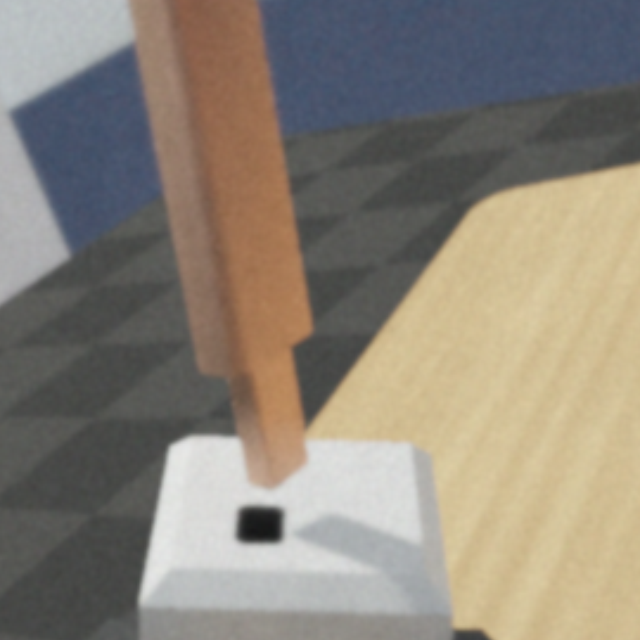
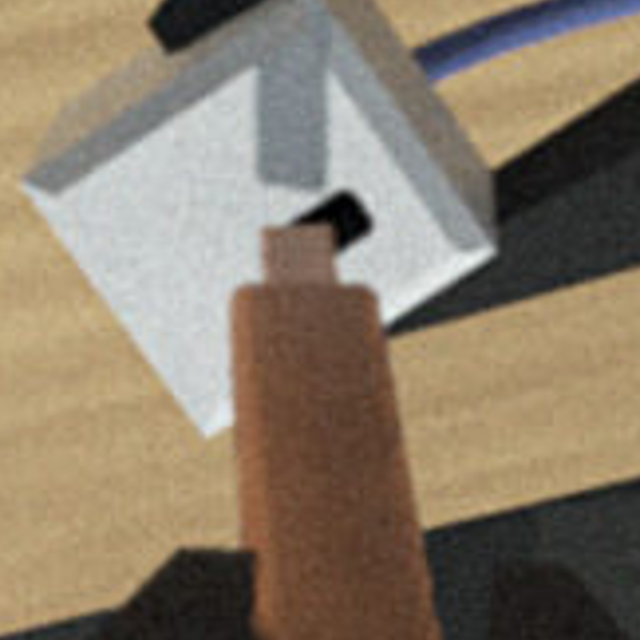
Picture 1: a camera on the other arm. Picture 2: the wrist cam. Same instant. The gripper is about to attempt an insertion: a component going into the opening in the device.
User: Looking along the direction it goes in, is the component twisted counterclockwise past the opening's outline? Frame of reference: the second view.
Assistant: No.
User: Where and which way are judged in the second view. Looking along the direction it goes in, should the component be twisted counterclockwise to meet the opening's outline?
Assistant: Yes.
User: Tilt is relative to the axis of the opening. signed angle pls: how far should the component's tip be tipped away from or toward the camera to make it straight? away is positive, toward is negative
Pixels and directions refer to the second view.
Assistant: +7.7°
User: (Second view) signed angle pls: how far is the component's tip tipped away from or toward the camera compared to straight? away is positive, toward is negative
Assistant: -7.7°
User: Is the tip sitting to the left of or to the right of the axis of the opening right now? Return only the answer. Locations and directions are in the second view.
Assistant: Left
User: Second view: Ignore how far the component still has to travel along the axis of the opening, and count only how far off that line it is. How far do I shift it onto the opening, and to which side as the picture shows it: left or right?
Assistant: 1.8 mm to the right
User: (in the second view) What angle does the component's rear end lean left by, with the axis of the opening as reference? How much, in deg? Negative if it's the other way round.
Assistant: -7.2
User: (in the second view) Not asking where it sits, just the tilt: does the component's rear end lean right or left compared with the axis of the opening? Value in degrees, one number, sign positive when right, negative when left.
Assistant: 7.2
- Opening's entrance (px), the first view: (260, 524)
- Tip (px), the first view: (279, 473)
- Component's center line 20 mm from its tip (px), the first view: (227, 190)
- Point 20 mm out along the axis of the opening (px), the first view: (266, 240)
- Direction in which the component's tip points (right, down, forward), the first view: [0.15, 0.94, 0.31]
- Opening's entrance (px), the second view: (327, 229)
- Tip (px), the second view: (295, 242)
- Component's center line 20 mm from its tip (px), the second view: (315, 416)
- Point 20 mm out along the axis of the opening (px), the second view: (311, 345)
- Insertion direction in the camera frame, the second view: [-0.02, -0.18, 0.98]
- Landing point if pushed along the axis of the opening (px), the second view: (298, 226)
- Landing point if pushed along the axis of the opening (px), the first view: (278, 514)
